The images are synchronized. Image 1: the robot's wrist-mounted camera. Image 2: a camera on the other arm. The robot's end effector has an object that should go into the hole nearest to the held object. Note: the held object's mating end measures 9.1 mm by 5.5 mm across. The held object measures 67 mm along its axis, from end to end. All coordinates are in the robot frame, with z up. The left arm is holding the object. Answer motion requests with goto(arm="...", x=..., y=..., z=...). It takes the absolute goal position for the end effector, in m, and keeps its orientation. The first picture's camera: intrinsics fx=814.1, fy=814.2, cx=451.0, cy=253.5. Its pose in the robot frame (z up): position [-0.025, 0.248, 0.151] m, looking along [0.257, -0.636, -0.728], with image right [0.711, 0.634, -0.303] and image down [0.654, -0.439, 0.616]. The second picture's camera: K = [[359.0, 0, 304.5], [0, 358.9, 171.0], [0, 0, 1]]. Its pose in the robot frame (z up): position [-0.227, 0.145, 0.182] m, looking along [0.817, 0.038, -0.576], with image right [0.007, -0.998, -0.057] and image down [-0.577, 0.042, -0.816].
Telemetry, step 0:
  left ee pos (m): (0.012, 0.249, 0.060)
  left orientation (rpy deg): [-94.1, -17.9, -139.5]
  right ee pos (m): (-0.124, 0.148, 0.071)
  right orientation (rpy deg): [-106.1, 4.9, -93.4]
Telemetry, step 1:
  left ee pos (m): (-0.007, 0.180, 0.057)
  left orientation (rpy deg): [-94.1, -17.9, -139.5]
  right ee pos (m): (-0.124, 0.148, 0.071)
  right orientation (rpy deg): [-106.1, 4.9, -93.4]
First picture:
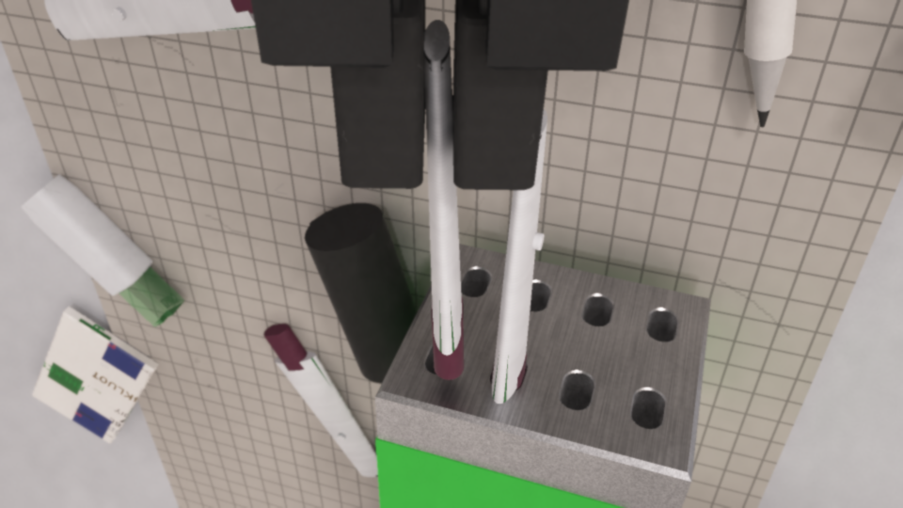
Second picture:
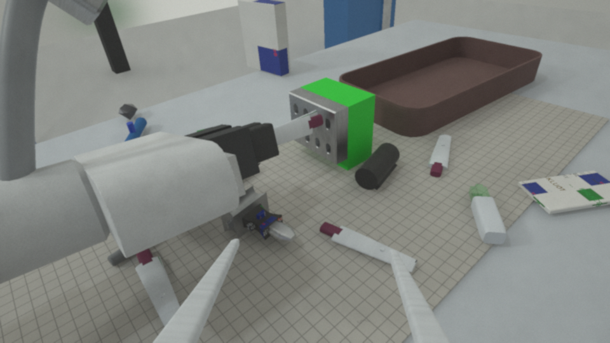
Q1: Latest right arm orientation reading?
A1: [-106.1, 4.9, -93.4]

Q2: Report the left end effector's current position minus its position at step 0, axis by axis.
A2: (-0.019, -0.069, -0.003)
